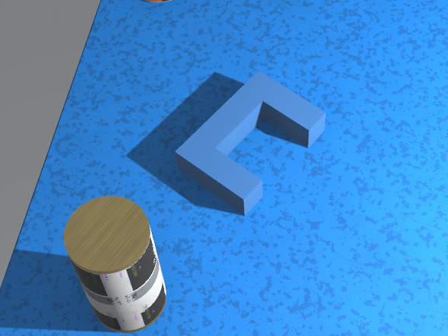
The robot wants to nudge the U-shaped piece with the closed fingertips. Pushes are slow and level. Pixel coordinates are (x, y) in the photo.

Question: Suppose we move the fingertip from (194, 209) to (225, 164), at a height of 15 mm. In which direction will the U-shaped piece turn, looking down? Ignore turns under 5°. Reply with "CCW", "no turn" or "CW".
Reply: no turn
